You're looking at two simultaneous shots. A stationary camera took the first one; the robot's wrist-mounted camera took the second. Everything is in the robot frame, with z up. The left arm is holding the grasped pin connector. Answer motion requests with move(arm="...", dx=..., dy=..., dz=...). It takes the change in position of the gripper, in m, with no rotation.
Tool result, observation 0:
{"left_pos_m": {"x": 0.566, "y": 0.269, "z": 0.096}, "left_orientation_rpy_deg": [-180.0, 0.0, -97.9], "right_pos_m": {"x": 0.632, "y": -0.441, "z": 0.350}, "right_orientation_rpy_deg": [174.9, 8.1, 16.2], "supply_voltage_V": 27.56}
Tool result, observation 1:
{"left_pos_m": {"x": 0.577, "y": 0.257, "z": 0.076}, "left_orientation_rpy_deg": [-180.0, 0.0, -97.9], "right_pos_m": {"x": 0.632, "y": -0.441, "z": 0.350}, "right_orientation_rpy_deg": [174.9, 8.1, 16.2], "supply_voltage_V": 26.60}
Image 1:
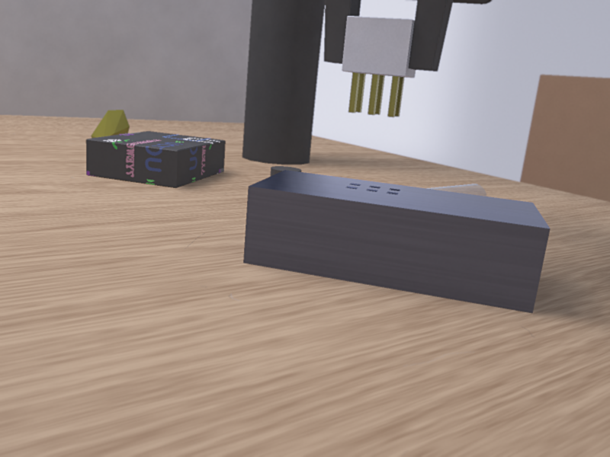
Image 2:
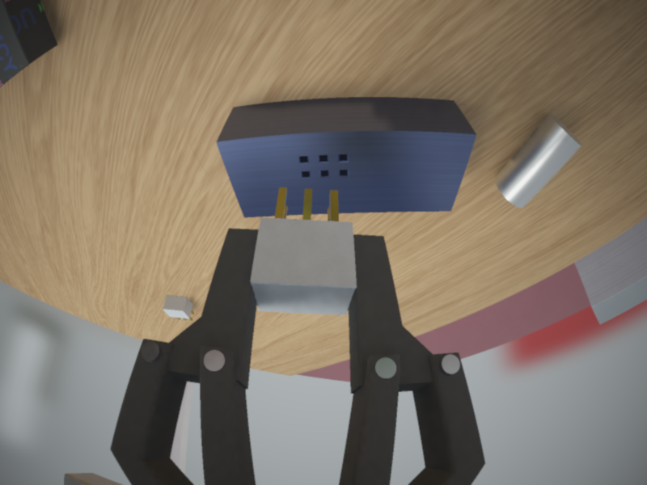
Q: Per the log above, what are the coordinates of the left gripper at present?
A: {"x": 0.577, "y": 0.257, "z": 0.076}
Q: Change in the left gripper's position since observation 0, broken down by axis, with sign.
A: {"x": 0.011, "y": -0.012, "z": -0.020}
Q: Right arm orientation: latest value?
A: [174.9, 8.1, 16.2]
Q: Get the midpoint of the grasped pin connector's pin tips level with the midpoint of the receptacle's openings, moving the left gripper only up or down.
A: move(arm="left", dx=0.000, dy=0.000, dz=-0.028)
